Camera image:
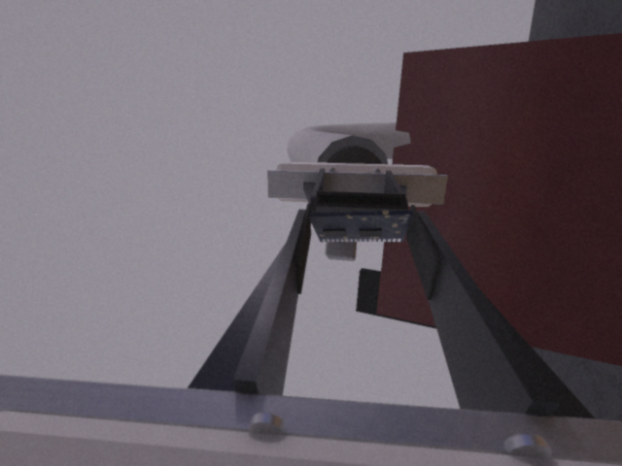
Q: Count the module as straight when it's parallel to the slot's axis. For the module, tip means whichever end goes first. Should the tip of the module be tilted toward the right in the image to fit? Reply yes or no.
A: no
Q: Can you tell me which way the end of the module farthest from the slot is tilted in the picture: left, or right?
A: Left
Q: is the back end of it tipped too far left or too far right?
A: left
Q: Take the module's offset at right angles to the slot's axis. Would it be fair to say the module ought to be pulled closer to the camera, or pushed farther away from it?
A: pushed
